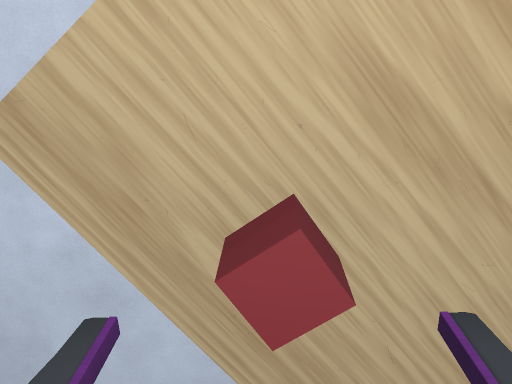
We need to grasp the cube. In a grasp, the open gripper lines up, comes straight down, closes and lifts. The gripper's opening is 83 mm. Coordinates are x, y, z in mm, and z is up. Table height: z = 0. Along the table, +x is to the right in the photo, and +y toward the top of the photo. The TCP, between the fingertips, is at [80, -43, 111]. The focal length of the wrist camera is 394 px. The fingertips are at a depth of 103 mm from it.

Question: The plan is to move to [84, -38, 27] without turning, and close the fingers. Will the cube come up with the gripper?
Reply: No

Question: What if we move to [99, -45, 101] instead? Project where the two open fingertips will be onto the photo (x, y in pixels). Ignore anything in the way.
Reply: [196, 311] and [490, 306]

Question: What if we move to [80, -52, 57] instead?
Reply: [170, 258] and [378, 253]
